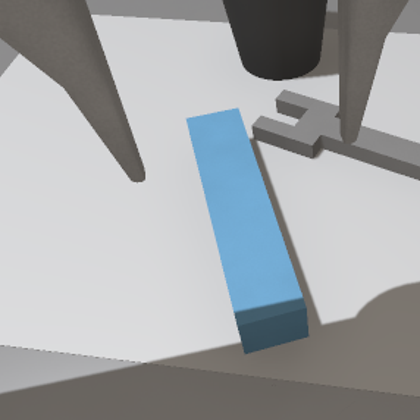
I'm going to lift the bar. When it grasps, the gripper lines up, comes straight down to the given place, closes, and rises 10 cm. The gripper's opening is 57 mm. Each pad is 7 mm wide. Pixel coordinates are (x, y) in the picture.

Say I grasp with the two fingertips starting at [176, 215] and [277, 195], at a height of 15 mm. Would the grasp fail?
No
